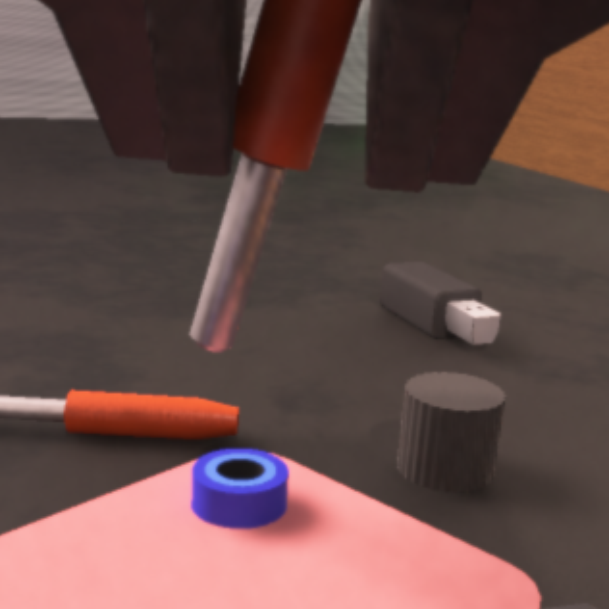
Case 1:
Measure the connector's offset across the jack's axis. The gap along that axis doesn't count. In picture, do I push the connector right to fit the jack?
Yes
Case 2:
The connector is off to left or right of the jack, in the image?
Left
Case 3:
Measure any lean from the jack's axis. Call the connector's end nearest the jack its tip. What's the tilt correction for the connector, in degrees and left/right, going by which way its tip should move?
14° right
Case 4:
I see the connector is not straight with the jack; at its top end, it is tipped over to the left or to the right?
It is tipped to the right.
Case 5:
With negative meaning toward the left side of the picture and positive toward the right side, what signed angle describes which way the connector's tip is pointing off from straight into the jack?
-14°
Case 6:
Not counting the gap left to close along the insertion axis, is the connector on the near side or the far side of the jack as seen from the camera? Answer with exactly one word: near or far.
far
